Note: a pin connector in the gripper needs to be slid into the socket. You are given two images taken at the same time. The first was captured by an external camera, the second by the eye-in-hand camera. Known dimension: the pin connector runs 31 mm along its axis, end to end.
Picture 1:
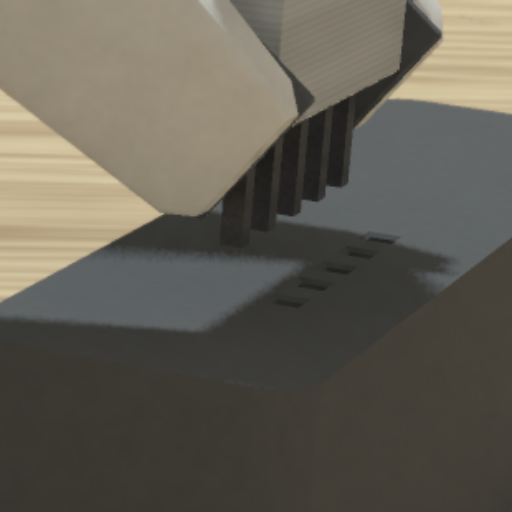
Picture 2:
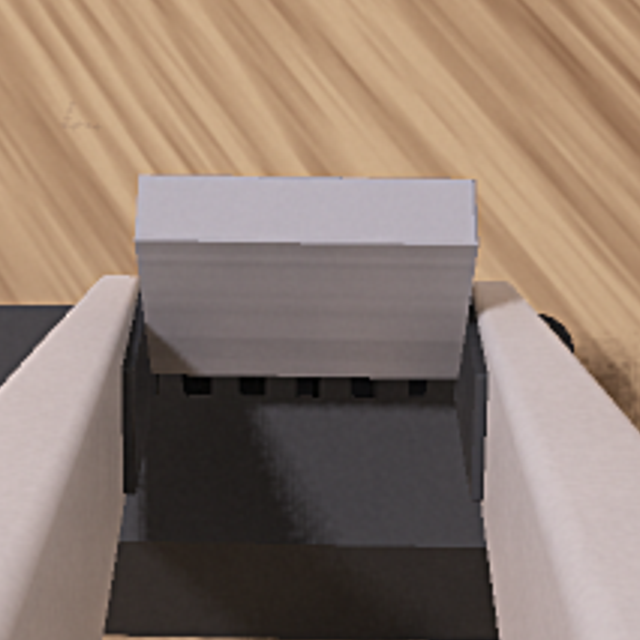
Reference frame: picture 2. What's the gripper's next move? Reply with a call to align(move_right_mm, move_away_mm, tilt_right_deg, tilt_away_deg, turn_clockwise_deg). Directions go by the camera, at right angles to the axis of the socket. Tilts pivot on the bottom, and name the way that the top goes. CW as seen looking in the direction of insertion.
align(-4.5, 2.5, 0, 0, 0)
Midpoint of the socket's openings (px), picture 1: (335, 267)
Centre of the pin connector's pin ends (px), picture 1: (286, 212)
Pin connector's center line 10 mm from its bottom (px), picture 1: (299, 66)
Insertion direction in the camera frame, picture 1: [-0.07, 0.93, 0.37]
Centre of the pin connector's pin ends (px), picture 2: (304, 387)
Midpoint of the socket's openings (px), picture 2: (255, 385)
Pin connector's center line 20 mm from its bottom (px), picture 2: (305, 277)
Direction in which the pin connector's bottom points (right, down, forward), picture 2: [0.01, 0.57, 0.82]
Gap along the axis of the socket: 0.0045 m
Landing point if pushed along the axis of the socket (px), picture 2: (304, 409)
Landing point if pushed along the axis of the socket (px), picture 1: (280, 276)
